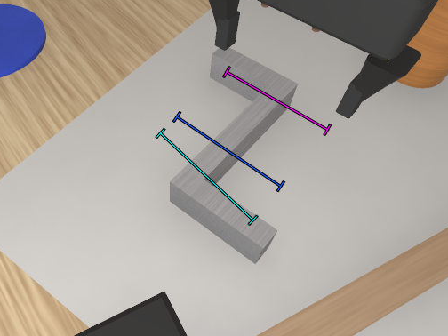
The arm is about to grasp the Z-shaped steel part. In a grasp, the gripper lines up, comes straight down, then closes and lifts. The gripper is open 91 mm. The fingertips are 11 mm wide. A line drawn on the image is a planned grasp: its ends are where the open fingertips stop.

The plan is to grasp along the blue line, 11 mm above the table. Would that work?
Yes
